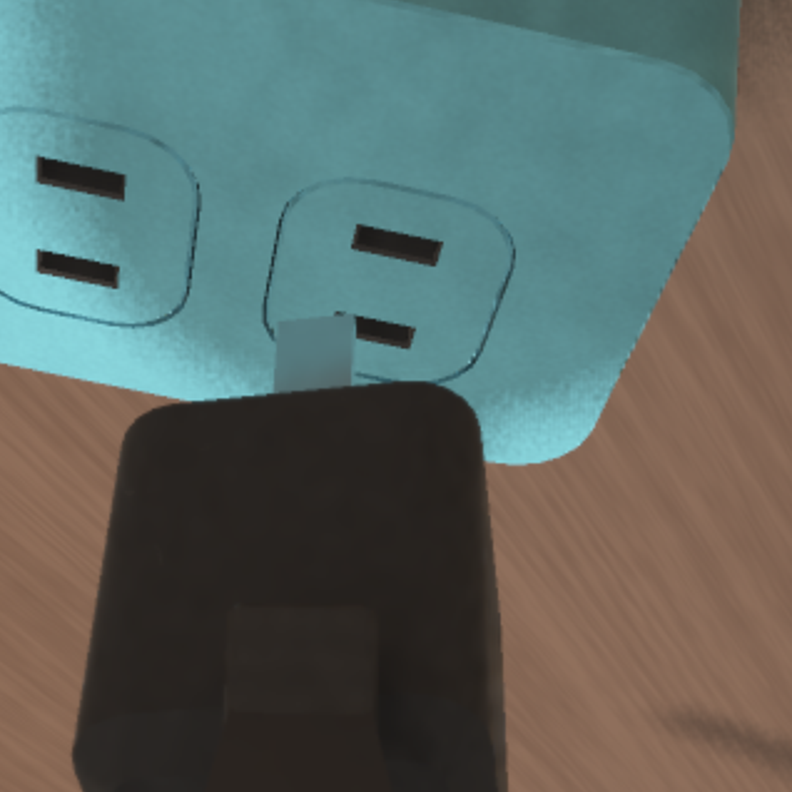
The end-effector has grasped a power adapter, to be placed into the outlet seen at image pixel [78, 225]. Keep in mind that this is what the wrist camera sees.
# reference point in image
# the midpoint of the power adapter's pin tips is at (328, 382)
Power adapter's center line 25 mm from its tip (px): (318, 590)
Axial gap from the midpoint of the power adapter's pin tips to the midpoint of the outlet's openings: 21.6 mm
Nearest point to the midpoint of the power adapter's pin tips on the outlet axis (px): (34, 407)
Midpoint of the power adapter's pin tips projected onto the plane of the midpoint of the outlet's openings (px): (359, 192)
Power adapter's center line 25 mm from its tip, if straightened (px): (288, 634)
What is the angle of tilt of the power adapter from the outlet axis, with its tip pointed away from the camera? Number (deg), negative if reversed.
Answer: +14
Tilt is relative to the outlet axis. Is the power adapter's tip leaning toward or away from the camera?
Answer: It's leaning away from the camera.
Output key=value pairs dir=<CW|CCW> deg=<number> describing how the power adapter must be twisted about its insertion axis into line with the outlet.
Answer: dir=CW deg=19
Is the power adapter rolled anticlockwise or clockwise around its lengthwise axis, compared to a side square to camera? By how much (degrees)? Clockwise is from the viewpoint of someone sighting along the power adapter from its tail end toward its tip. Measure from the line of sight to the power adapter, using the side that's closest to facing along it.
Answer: Anticlockwise, 11°
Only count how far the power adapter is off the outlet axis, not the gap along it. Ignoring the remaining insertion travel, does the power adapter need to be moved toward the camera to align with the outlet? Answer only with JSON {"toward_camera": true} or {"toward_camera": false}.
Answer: {"toward_camera": false}
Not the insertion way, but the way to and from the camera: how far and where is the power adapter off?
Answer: 13.3 mm too close to the camera
